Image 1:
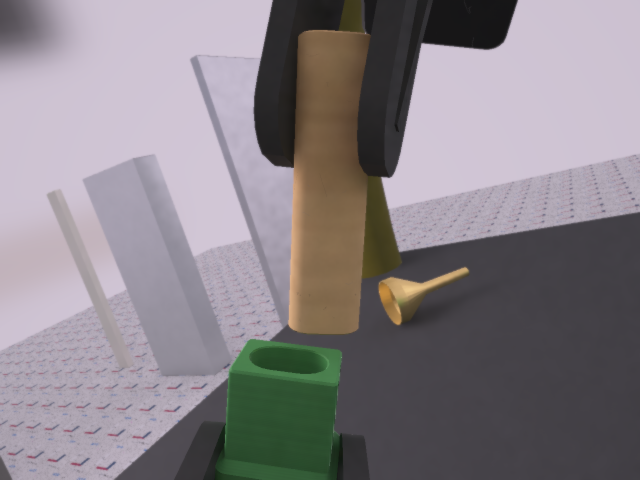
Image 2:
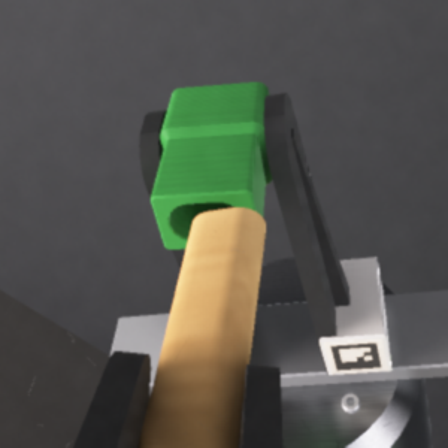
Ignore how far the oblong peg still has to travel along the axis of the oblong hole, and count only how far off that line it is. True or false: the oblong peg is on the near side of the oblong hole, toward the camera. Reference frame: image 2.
True
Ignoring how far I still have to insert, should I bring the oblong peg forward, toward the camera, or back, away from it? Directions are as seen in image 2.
I should bring it back.
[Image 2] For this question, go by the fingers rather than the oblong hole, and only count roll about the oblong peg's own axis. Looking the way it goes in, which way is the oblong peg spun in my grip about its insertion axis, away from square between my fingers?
Counterclockwise
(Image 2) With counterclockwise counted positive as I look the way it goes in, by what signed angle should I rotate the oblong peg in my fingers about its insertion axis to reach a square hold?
-22°
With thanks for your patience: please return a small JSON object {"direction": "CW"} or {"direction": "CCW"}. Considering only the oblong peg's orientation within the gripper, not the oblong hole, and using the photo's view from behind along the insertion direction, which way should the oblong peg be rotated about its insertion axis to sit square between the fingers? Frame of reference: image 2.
{"direction": "CW"}
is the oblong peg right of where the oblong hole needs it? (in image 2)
yes
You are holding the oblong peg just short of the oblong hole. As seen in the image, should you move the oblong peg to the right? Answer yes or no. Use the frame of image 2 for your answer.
No
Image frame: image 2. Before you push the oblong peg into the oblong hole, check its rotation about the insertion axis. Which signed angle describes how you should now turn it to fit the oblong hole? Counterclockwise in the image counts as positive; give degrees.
-10°
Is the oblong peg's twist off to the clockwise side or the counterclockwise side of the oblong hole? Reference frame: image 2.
counterclockwise
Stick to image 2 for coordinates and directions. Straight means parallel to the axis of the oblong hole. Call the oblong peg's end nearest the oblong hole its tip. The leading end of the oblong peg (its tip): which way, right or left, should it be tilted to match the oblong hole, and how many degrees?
Left, 2°
